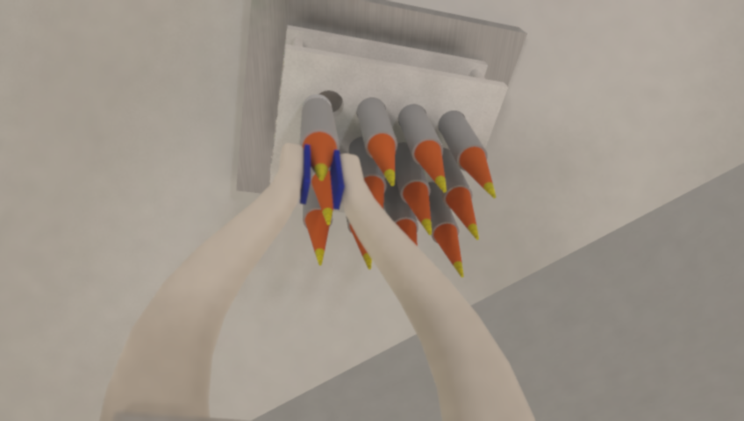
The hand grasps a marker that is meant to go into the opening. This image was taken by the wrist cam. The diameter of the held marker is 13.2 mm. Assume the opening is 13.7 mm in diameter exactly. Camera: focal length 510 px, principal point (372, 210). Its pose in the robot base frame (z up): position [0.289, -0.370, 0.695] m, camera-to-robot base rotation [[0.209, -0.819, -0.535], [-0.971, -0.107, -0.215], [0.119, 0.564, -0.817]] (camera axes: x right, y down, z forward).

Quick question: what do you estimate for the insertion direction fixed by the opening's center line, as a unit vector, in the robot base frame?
[0.00, 0.00, -1.00]

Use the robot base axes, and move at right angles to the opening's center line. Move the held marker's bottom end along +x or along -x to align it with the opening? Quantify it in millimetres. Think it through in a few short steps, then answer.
Move right ≈ 5.4 mm, along [0.25, -0.97, 0.00]
Move to the far side ≈ 0.7 mm, along [-0.97, -0.25, 0.00]
x: 5.4 × 0.25 + 0.7 × -0.97 = 0.7 mm
Answer: 0.7 mm +x

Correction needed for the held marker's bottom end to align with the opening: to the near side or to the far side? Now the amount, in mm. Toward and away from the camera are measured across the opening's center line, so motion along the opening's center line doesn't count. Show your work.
Leading end at (316, 108), opening at (328, 104)
Gap along the axis ≈ 4.8 mm
Pushed straight in, it lands at (316, 104)
Its miss has a component of 1.4 px to the near side
Scale that way ≈ 2.08 px/mm
Offset = 1.4 / 2.08 = 0.7 mm
Answer: 0.7 mm to the far side

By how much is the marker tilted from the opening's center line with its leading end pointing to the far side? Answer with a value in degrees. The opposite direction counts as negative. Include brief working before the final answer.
Leading end at (316, 108)
50 mm back along its center line: (318, 136)
If it were straight, that would be at (321, 163)
The difference has a component of 25.5 px to the near side
At about 2.48 px/mm, that's 25.5 / 2.48 = 10.3 mm
Its tail end leans asin(10.3 / 50) = 12° that way, so its leading end points to the far side
Answer: 12

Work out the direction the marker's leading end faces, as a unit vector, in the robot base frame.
[-0.20, -0.05, -0.98]

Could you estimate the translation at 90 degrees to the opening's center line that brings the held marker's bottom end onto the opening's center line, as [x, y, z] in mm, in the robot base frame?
[0.7, -5.4, 0.0]

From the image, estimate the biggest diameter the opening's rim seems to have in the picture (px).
30

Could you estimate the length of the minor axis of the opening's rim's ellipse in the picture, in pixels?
28

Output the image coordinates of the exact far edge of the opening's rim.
(330, 118)

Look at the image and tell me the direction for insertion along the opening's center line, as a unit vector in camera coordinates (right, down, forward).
[-0.12, -0.56, 0.82]

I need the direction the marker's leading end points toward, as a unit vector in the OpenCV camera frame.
[-0.11, -0.38, 0.92]

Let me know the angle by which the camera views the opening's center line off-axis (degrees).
23
